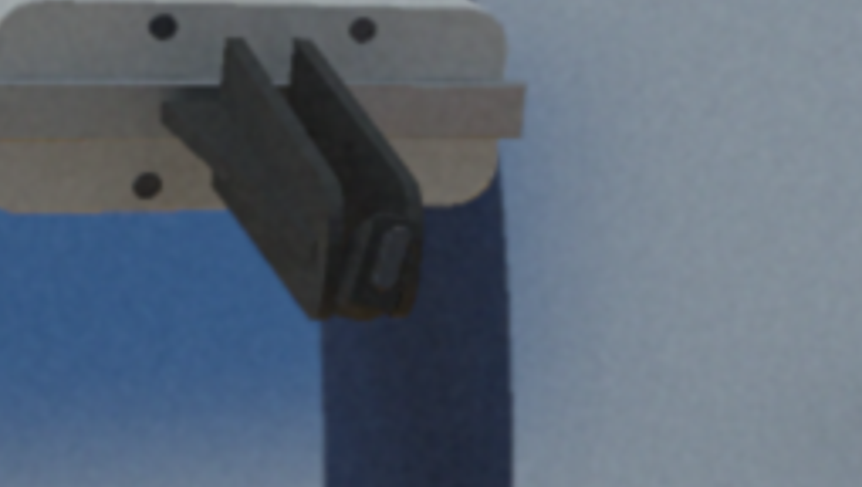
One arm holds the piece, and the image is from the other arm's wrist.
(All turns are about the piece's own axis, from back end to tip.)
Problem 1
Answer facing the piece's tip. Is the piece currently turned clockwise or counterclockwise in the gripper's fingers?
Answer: clockwise
